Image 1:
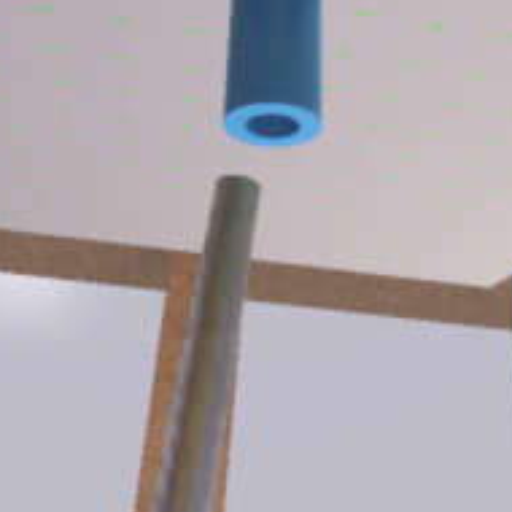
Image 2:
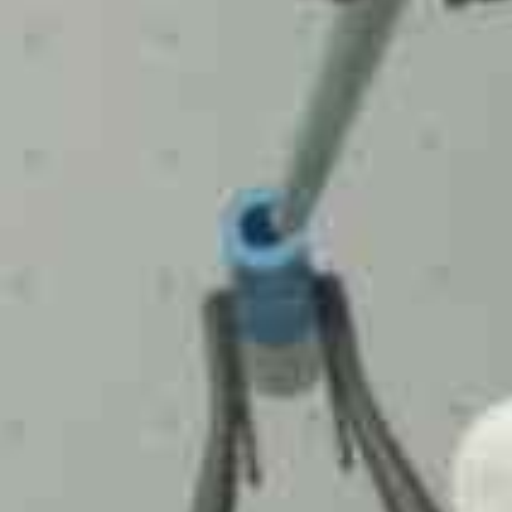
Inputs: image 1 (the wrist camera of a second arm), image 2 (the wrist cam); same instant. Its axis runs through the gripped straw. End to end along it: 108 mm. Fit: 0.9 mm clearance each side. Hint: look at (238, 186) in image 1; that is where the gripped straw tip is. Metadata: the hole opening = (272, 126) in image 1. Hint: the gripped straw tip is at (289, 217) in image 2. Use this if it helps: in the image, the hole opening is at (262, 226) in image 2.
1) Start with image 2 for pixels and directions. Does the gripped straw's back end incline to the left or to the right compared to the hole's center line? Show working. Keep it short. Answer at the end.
Tip at (289, 217)
50 mm back along its center line: (331, 108)
If it were straight, that would be at (275, 65)
The difference has a component of 49.4 px to the right
At about 8.97 px/mm, that's 49.4 / 8.97 = 5.5 mm
Its back end leans asin(5.5 / 50) = 6° that way, so its tip points to the left
Answer: right

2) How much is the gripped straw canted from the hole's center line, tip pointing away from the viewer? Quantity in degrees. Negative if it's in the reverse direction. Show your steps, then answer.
Tip at (289, 217)
50 mm back along its center line: (331, 108)
If it were straight, that would be at (275, 65)
The difference has a component of 47.0 px toward the viewer
At about 8.12 px/mm, that's 47.0 / 8.12 = 5.8 mm
Its back end leans asin(5.8 / 50) = 7° that way, so its tip points away from the viewer
Answer: +7

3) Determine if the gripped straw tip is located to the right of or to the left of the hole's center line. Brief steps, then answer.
Tip at (289, 217), hole at (262, 226)
Gap along the axis ≈ 9.9 mm
Pushed straight in, it lands at (291, 239)
Its miss has a component of 27.4 px to the right
Scale that way ≈ 6.5 px/mm
Offset = 27.4 / 6.5 = 4.2 mm
Answer: right

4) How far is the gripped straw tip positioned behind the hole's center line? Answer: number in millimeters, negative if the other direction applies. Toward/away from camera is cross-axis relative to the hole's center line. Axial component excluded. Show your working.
Image 2: tip at (289, 217), hole at (262, 226)
Image 1: tip at (238, 186), hole at (272, 126)
Let g be the gap along the axis, d the offset away from image 2's camera, and s the offset to the right in image 2
s ≈ 4.2 mm
In image 2 it looks 0.7 mm out along the axis: 0.34 g + 0.94 d - 0.03 s = 0.7
In image 1 it looks 7.7 mm out along the axis: 0.9 g + 0.44 d - 0.03 s = 7.7
Solving: g = 10.0 mm, d = -2.8 mm
Answer: -2.8
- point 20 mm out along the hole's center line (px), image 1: (267, 273)
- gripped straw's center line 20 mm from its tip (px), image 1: (210, 346)
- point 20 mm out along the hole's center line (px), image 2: (255, 178)
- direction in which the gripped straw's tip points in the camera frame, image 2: [-0.15, 0.26, 0.95]
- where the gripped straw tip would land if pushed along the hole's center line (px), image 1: (242, 115)

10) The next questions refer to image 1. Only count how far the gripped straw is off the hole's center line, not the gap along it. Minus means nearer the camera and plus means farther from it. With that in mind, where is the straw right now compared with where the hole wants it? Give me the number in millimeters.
-2.8 mm
